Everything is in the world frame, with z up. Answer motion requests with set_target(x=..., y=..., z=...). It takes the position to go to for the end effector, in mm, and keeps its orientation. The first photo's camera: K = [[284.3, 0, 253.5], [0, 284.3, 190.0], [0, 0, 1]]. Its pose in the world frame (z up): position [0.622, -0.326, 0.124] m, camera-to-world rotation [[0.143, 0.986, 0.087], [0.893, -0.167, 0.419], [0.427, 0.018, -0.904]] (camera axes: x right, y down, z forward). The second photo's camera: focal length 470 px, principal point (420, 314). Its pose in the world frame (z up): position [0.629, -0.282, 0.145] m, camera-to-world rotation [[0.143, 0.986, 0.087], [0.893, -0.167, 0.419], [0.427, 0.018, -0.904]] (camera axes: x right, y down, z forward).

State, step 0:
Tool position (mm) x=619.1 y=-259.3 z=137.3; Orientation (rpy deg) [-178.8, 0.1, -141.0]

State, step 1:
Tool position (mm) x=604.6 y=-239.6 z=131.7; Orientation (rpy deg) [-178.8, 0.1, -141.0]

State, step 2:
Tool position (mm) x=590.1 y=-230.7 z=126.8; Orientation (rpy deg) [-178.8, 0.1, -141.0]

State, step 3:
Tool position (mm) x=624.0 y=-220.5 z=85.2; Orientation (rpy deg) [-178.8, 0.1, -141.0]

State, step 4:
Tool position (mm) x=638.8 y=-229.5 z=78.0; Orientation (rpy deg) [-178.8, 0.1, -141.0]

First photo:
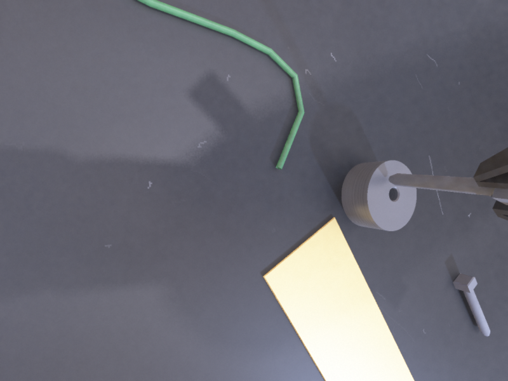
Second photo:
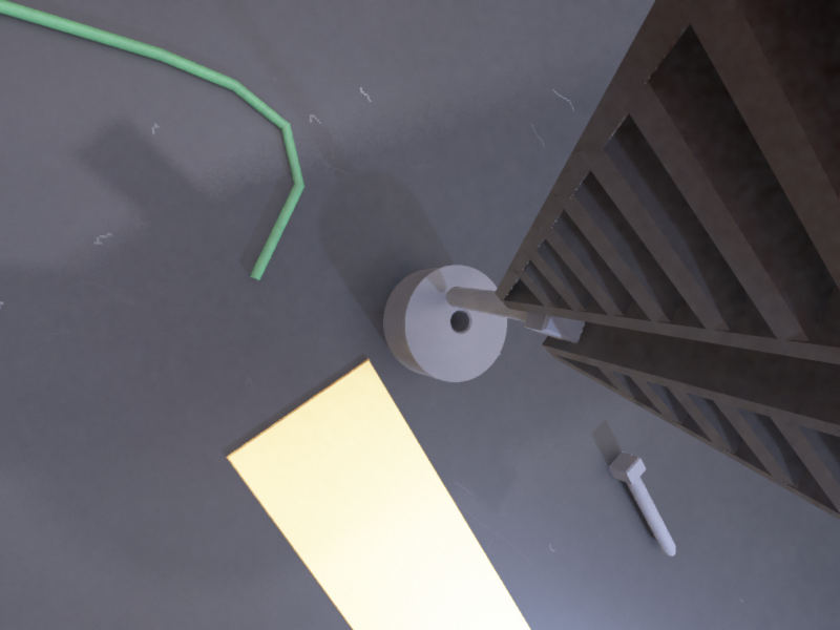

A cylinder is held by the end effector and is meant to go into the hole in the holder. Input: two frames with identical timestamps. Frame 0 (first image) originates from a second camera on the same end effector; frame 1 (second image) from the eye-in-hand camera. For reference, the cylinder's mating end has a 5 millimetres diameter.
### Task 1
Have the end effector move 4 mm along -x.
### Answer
set_target(x=634.8, y=-229.5, z=78.0)
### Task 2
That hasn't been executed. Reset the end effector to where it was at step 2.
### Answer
set_target(x=590.1, y=-230.7, z=126.8)
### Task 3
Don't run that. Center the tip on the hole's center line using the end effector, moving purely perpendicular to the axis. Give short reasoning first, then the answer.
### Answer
Now at x=638.8 y=-229.5 z=78.0
Move by x=6.9 y=2.8 z=0.0
x: 638.8 + 6.9 = 645.7
y: -229.5 + 2.8 = -226.7
z: 78.0 + 0.0 = 78.0
=> set_target(x=645.7, y=-226.7, z=78.0)
